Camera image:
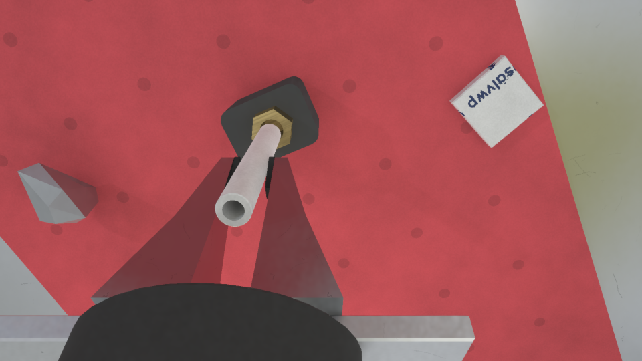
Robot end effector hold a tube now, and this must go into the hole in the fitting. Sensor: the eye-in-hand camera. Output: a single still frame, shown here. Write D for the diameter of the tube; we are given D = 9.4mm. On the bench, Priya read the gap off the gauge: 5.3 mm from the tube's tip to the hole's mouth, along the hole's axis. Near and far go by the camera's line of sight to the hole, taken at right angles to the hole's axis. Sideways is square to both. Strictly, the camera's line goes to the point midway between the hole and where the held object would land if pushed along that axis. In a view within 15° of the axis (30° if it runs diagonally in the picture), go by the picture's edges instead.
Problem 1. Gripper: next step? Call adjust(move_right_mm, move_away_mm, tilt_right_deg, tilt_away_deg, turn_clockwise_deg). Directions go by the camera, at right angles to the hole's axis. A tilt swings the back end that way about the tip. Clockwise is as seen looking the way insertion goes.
adjust(0.0, -0.4, 0, 0, 0)
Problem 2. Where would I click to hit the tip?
[269, 134]
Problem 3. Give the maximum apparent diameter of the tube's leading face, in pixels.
22
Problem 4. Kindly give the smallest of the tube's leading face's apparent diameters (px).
21
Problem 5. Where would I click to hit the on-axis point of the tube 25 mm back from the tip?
[261, 151]
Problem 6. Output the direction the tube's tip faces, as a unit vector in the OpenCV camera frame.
[0.01, -0.35, 0.93]
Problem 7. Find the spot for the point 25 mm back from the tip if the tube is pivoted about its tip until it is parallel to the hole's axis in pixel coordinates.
[261, 151]
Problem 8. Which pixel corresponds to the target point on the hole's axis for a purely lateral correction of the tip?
[270, 134]
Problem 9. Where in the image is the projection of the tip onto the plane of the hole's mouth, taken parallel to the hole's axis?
[271, 131]
